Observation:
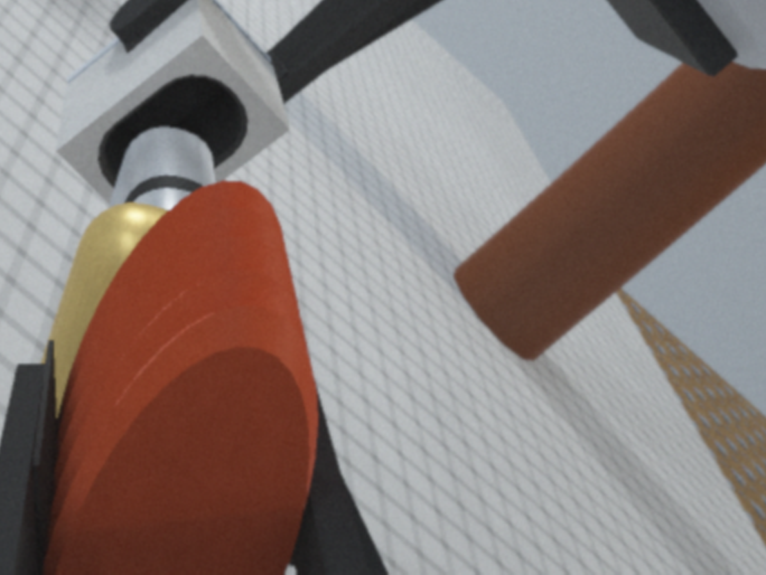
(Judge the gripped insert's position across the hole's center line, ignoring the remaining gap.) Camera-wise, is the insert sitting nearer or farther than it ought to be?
farther
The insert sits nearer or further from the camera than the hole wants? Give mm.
Further, 2 mm.
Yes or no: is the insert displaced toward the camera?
No
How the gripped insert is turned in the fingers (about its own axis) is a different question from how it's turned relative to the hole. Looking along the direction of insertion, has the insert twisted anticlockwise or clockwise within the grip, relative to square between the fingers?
clockwise
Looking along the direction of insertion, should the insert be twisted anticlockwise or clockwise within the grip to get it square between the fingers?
anticlockwise
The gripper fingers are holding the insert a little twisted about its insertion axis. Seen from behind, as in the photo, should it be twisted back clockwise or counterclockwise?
Counterclockwise
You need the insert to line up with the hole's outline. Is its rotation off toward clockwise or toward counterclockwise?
It's off toward counterclockwise.
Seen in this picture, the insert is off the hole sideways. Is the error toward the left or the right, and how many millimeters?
Toward the left, 2 mm
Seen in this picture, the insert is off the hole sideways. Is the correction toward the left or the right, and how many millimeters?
Toward the right, 2 mm
